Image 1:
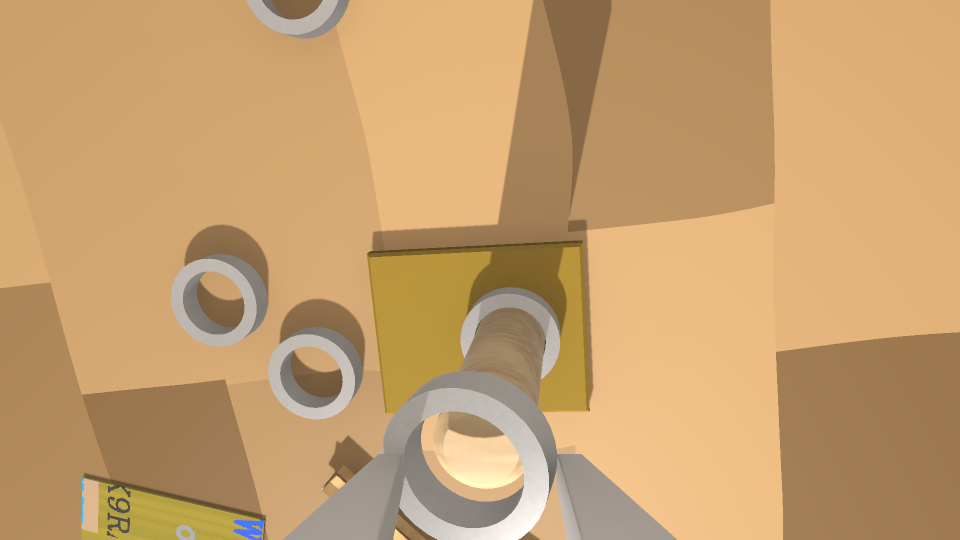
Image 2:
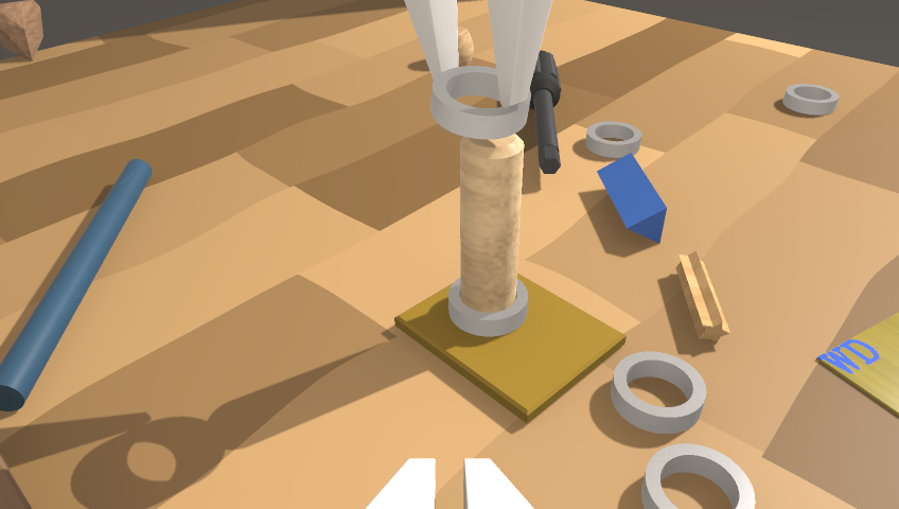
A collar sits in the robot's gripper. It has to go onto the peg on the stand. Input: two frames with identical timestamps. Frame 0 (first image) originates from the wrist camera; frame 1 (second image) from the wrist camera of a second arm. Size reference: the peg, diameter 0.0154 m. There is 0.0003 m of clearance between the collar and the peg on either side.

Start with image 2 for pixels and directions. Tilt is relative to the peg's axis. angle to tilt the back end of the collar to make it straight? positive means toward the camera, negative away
-7°

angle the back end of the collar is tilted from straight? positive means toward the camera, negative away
+7°

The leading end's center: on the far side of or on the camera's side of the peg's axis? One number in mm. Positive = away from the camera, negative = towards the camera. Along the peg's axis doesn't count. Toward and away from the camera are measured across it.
-2

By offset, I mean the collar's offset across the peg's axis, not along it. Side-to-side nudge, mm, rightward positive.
3 mm

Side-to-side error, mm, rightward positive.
-3 mm

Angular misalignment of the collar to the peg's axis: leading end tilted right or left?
Left
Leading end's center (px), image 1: (476, 447)
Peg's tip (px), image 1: (481, 449)
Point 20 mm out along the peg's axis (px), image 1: (458, 535)
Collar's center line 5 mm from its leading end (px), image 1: (464, 466)
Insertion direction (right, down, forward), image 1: [0.13, -0.22, 0.97]
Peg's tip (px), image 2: (492, 136)
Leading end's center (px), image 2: (478, 113)
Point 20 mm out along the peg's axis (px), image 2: (494, 53)
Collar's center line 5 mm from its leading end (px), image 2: (481, 93)
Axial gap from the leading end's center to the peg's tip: 7 mm
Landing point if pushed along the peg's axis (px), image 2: (478, 141)
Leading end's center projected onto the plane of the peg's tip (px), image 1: (482, 424)
